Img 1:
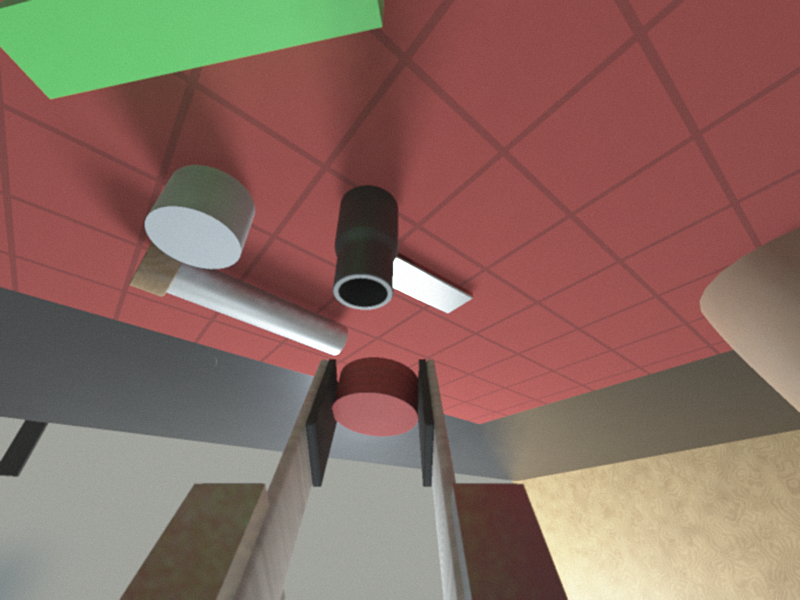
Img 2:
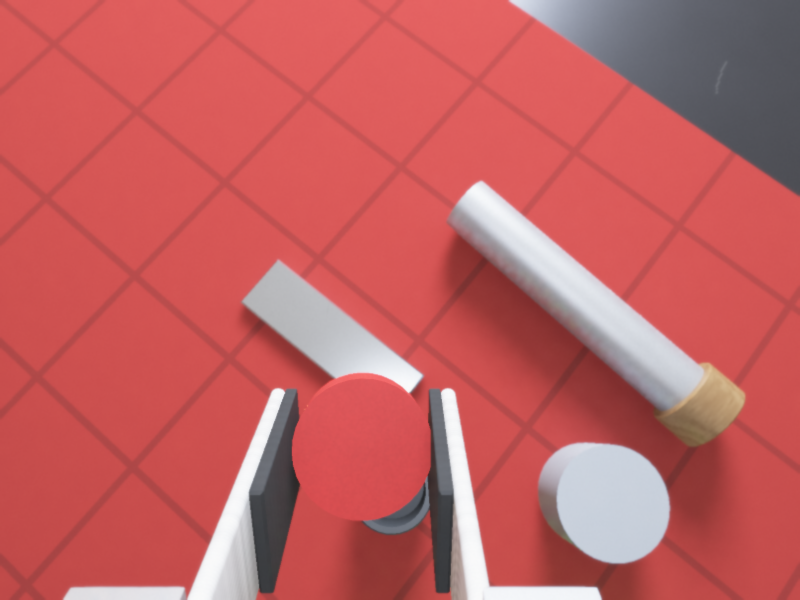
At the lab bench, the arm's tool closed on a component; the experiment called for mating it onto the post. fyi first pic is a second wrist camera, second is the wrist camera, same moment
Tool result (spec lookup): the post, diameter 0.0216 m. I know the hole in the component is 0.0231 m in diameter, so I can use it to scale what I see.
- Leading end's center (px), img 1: x=379, y=380
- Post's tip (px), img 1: x=363, y=293
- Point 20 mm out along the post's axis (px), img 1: x=359, y=343
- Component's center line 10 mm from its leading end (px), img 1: x=375, y=407
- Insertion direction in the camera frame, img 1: [0.00, -0.82, 0.58]
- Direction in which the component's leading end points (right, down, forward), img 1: [0.07, -0.69, 0.72]
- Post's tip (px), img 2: x=391, y=490
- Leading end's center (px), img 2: x=362, y=435
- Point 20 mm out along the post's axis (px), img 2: x=390, y=499
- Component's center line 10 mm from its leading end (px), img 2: x=362, y=445
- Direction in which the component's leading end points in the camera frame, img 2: [-0.07, 0.04, 1.00]
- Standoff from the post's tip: 2.70 cm
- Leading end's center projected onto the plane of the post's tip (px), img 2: x=368, y=434
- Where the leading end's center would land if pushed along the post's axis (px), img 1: x=381, y=314
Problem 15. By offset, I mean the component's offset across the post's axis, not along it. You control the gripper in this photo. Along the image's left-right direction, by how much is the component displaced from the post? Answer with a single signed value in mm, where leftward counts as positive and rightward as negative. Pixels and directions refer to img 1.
-7.3 mm
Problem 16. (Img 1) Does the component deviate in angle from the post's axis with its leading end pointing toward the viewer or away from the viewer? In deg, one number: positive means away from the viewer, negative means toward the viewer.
11
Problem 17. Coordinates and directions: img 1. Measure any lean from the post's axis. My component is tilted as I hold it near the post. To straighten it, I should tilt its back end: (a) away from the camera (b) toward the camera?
a
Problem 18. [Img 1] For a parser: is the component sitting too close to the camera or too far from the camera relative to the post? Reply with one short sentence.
It is too far from the camera.
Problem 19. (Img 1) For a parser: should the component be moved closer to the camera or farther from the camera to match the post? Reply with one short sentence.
It should be moved closer to the camera.
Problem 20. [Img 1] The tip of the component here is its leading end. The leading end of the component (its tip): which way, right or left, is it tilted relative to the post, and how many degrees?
Right, 5°
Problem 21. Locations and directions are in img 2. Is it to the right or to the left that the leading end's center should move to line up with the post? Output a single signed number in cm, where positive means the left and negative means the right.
-0.60
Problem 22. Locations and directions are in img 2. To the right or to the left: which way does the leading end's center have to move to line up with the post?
Right
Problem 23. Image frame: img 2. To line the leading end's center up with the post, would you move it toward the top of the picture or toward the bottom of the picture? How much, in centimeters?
Down, 1.40 cm
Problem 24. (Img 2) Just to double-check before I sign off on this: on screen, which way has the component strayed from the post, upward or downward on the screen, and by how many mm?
Upward, 14.0 mm
